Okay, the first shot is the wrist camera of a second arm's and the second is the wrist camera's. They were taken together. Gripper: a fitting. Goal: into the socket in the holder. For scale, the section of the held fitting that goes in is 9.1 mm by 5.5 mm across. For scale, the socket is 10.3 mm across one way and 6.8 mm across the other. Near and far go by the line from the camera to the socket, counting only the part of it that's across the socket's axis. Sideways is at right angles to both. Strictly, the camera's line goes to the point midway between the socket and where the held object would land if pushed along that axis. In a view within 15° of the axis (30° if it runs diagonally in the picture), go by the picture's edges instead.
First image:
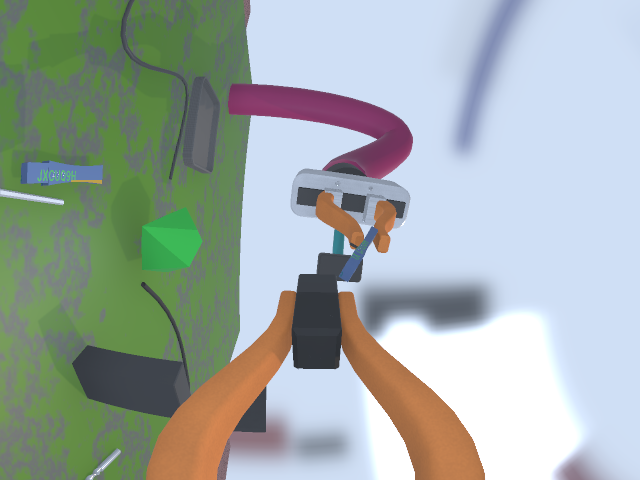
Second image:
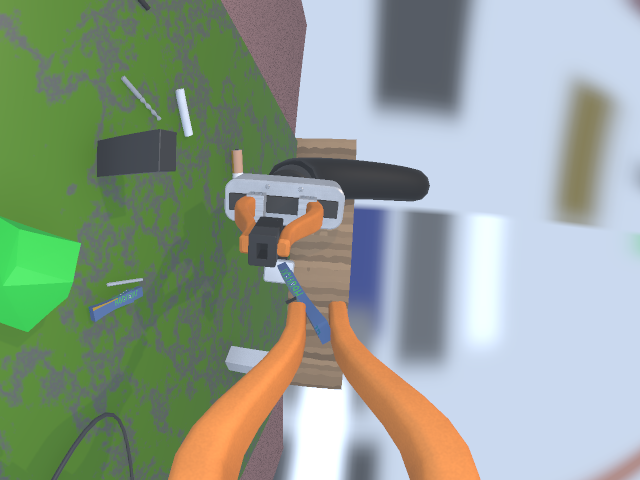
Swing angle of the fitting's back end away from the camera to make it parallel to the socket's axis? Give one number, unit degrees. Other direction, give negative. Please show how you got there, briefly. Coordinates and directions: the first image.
Tip at [347, 272]
50 mm back along its center line: [367, 241]
If it were straight, that would be at [340, 235]
The difference has a component of 5.9 px away from the camera
At about 1.44 px/mm, that's 5.9 / 1.44 = 4.1 mm
Its back end leans asin(4.1 / 50) = 5° that way, so its tip points towards the camera
Final answer: -5

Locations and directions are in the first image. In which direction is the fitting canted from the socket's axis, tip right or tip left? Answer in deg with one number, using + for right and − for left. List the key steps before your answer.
Tip at [347, 272]
50 mm back along its center line: [367, 241]
If it were straight, that would be at [340, 235]
The difference has a component of 26.4 px right
At about 1.54 px/mm, that's 26.4 / 1.54 = 17.1 mm
Its back end leans asin(17.1 / 50) = 20° that way, so its tip points left
Final answer: -20

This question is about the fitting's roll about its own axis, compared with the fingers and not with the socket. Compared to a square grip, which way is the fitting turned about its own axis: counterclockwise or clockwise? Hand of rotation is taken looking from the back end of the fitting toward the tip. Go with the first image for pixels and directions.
counterclockwise

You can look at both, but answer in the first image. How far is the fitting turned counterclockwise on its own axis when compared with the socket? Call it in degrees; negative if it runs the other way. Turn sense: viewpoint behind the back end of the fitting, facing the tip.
24

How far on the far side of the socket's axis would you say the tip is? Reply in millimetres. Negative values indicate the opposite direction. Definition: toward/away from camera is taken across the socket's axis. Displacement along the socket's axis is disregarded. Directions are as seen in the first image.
-6.8

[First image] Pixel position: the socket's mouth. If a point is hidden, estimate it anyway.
[317, 292]

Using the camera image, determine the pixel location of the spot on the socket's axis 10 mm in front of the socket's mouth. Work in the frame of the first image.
[317, 282]

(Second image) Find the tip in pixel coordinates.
[283, 269]

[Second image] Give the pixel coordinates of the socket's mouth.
[261, 251]

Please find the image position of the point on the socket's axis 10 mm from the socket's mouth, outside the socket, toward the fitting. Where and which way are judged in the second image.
[259, 258]

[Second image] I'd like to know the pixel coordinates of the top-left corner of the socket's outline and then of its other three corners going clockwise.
[256, 243], [267, 244], [267, 259], [256, 258]

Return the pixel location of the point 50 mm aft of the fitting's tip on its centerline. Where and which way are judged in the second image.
[312, 314]

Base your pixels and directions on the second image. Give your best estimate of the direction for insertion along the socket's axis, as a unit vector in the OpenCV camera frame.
[-0.04, -0.34, 0.94]

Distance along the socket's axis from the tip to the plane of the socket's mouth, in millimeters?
5.3 mm

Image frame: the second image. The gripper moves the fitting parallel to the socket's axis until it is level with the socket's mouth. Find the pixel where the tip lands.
[284, 265]

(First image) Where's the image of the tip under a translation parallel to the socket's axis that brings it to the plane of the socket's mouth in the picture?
[348, 278]
